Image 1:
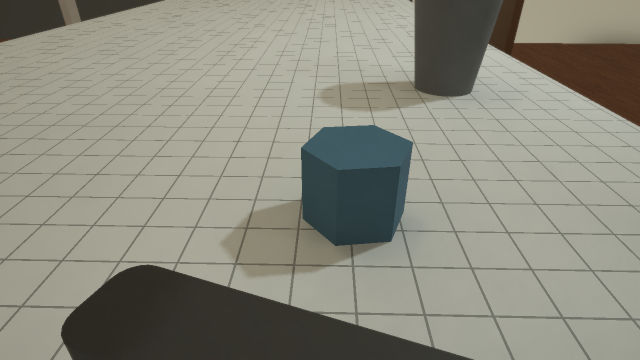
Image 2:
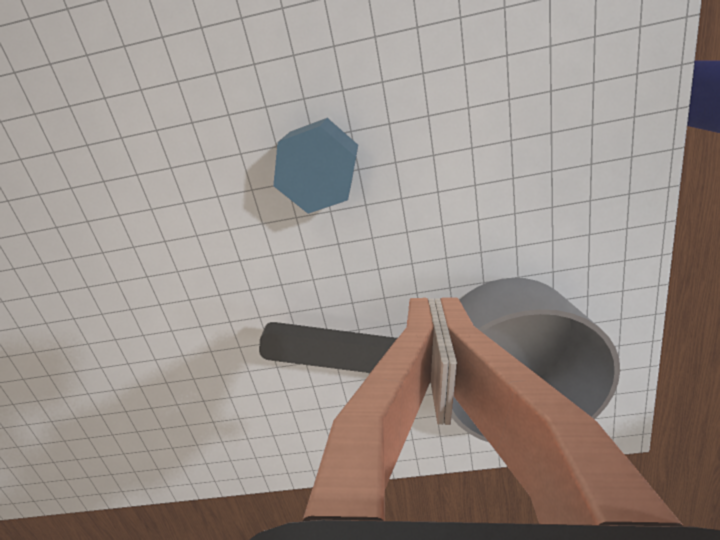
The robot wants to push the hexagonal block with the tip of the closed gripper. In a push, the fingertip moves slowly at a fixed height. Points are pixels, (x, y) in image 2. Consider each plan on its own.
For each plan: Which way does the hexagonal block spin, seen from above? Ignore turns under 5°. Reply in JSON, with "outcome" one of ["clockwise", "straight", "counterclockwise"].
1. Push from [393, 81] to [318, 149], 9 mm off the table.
{"outcome": "counterclockwise"}
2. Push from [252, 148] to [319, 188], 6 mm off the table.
{"outcome": "counterclockwise"}
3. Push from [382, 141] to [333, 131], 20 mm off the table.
{"outcome": "counterclockwise"}
